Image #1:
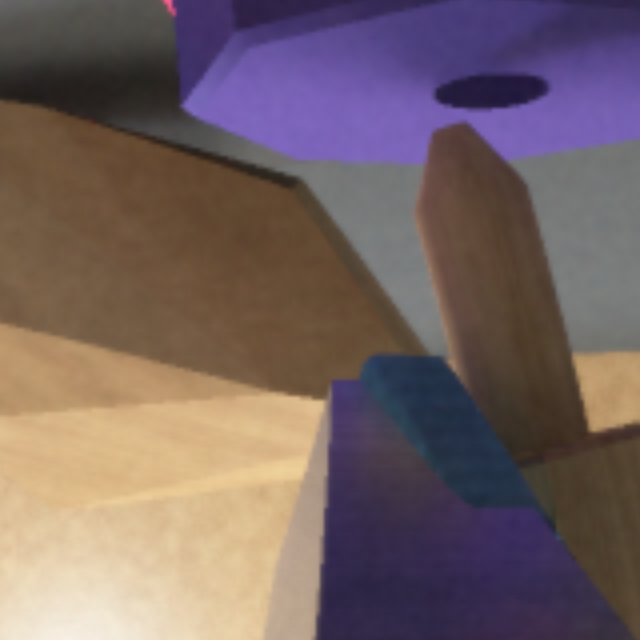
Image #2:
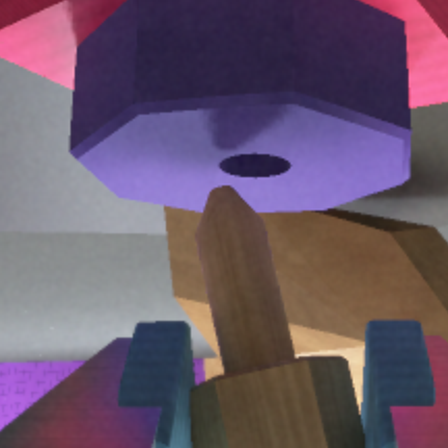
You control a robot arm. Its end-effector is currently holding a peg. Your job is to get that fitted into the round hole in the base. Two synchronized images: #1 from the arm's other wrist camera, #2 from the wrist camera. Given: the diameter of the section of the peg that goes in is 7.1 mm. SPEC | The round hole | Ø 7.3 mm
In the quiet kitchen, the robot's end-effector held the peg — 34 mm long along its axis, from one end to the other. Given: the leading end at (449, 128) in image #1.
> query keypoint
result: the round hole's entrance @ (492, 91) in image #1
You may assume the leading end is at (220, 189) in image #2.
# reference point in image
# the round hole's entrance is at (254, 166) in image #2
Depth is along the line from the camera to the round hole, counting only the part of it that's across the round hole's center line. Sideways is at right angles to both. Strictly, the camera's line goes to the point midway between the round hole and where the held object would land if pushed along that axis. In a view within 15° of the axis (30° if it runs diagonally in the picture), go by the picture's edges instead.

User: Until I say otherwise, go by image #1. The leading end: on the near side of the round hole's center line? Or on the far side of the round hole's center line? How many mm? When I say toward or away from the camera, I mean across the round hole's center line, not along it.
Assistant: near side, 2 mm
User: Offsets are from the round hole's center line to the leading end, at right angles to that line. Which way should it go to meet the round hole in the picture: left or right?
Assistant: Right
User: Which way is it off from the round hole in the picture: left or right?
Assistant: Left
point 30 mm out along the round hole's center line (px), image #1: (524, 609)
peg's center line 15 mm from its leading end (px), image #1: (518, 382)
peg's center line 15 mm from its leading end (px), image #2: (253, 334)
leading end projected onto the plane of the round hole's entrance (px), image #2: (221, 166)
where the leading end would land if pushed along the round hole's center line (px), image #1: (444, 86)
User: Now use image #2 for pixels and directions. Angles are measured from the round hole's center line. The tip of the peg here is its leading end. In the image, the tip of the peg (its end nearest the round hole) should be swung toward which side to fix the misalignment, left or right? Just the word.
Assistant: right
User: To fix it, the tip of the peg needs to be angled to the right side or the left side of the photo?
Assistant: It needs to be angled to the right side.
